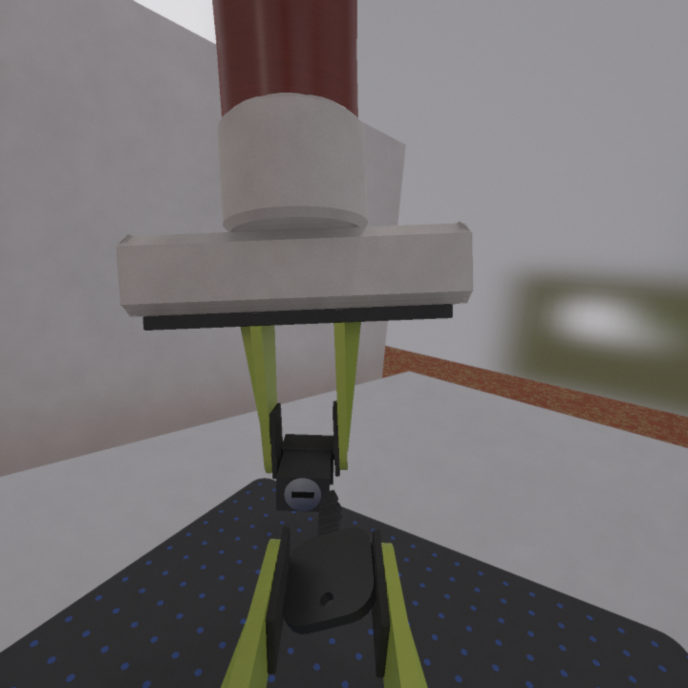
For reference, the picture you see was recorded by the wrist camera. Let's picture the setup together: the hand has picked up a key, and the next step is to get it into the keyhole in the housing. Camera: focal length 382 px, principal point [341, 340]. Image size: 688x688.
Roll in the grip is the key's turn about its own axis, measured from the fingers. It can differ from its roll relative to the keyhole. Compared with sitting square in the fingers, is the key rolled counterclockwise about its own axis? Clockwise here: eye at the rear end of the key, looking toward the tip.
yes
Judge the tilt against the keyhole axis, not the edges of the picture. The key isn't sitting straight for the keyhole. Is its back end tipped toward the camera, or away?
Away
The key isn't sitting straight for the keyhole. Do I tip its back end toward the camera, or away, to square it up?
Toward
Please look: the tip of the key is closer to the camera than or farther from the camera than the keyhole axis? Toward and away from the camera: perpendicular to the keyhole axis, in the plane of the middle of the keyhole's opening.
closer
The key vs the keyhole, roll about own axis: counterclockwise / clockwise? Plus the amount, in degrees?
counterclockwise, 22°
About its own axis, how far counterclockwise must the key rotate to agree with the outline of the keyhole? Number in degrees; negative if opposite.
-22
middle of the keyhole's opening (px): [302, 494]
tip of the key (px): [331, 492]
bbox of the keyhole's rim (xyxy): [291, 491, 314, 498]
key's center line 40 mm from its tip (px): [329, 594]
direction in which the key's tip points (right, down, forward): [0.00, -0.35, 0.94]
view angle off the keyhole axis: 34°
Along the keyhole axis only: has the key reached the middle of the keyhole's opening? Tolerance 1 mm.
no
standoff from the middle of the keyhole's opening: 5.8 mm
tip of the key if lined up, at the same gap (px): [301, 503]
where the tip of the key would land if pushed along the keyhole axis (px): [332, 484]
